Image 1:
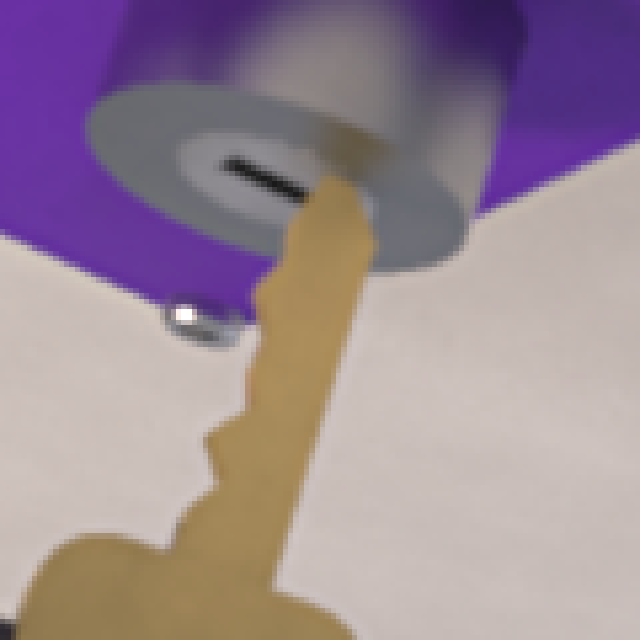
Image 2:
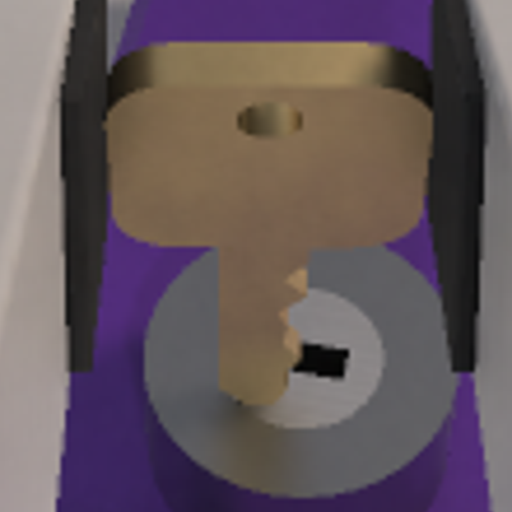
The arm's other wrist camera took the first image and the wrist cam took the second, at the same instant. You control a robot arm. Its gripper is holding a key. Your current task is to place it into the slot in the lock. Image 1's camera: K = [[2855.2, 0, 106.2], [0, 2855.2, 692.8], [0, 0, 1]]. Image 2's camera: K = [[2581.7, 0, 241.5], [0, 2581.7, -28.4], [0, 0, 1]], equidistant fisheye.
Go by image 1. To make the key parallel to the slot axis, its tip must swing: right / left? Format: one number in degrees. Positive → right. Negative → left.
0
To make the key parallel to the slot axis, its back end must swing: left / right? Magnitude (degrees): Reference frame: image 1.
0°
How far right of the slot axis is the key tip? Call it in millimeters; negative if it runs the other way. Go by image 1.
3.4
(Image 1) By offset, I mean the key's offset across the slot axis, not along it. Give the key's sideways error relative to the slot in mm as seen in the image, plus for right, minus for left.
+3.4 mm
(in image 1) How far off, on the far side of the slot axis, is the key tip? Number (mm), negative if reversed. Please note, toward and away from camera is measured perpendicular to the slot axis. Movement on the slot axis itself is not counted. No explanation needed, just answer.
-2.8
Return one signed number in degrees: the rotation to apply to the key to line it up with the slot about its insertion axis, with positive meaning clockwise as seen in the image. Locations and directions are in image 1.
13
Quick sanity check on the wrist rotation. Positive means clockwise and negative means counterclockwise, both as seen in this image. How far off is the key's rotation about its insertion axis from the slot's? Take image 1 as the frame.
-13°
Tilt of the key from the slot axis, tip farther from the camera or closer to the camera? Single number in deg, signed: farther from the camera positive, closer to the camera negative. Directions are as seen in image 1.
4
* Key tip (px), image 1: [336, 186]
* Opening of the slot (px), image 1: [275, 183]
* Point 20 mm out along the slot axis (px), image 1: [176, 496]
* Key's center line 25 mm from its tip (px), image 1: [215, 579]
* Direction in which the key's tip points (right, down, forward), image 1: [0.29, -0.92, 0.27]
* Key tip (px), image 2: [261, 393]
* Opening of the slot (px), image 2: [301, 357]
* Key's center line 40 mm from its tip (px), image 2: [269, 103]
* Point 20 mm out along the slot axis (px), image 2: [307, 206]
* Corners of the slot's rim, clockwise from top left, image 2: [260, 334], [349, 350], [343, 380], [252, 363]
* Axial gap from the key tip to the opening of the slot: 0.2 mm
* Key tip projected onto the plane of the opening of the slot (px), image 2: [261, 395]
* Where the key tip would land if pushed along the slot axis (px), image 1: [337, 183]
